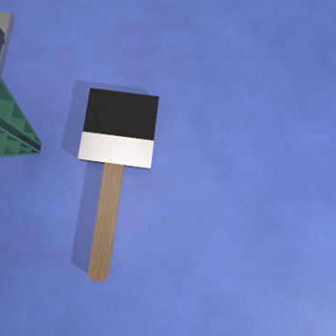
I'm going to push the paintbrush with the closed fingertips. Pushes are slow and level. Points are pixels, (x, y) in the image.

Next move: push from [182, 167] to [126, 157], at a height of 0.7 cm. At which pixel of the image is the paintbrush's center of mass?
[115, 157]

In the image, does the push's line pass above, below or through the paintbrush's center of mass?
Through it

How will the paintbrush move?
It slides along with almost no turn.
